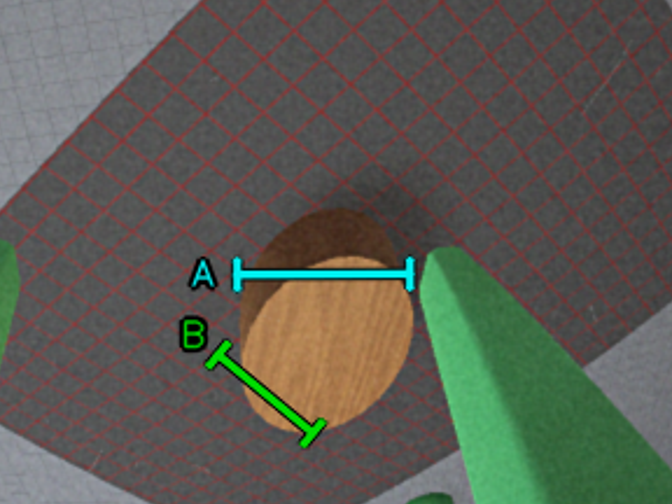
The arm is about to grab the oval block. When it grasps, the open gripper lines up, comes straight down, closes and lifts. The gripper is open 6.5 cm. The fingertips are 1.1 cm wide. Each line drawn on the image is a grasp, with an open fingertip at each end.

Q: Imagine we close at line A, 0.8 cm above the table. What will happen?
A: It's held firmly, and lifts cleanly.
